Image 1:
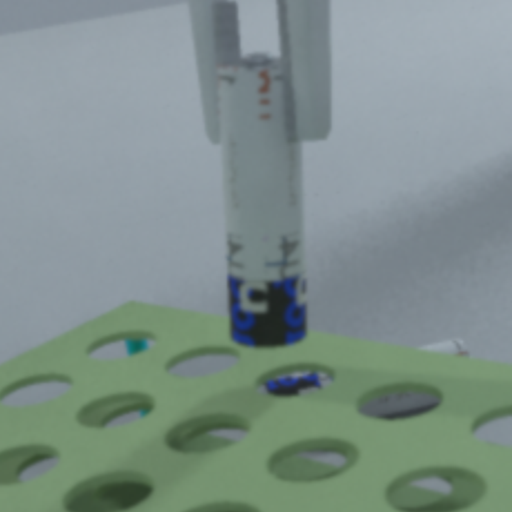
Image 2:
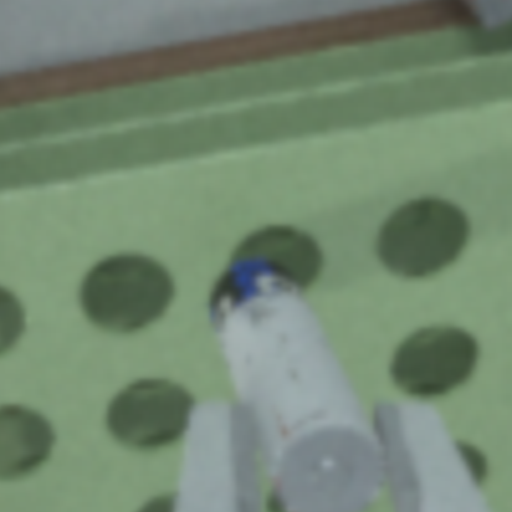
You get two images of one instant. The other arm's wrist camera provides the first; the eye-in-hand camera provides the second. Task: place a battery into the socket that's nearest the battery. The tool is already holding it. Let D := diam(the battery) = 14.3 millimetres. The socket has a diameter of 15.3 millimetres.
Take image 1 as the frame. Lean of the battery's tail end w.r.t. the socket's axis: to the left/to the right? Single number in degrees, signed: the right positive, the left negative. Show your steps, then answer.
Tip at (268,336)
50 mm back along its center line: (258,61)
If it were straight, that would be at (224,66)
The difference has a component of 34.8 px to the right
At about 5.85 px/mm, that's 34.8 / 5.85 = 5.9 mm
Its tail end leans asin(5.9 / 50) = 7° that way, so its tip points to the left
Answer: +7

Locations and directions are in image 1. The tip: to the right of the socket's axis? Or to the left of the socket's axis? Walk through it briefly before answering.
Tip at (268,336), socket at (294,379)
Gap along the axis ≈ 8.0 mm
Pushed straight in, it lands at (275,376)
Its miss has a component of 18.6 px to the left
Scale that way ≈ 5.39 px/mm
Offset = 18.6 / 5.39 = 3.5 mm
Answer: Left

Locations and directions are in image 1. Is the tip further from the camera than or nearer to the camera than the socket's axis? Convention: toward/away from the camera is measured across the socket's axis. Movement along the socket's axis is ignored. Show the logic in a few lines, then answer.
Image 1: tip at (268,336), socket at (294,379)
Image 2: tip at (254,301), socket at (275,267)
Let g be the gap along the axis, d the offset away from image 1's camera, and s the offset to the right in image 1
s ≈ -3.5 mm
In image 1 it looks 8.5 mm out along the axis: 0.92 g + 0.39 d = 8.5
In image 2 it looks 3.9 mm out along the axis: 0.52 g - 0.68 d - 0.51 s = 3.9
Solving: g = 8.0 mm, d = 3.0 mm
Answer: Further

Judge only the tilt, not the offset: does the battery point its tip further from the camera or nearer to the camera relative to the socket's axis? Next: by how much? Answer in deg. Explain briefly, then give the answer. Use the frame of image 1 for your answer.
If it were straight, the battery would be seen about 69° from end-on
It's seen about 71° from end-on
Its tail end leans 71 - 69 = 2° further from the camera, so its tip points nearer to the camera
Answer: Nearer, 2 degrees
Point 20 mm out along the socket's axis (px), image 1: (278,278)
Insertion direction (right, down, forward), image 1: [0.16, 0.92, 0.37]
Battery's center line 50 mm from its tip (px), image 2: (330,474)
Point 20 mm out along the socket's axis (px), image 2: (296,337)
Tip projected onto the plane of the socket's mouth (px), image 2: (247,274)
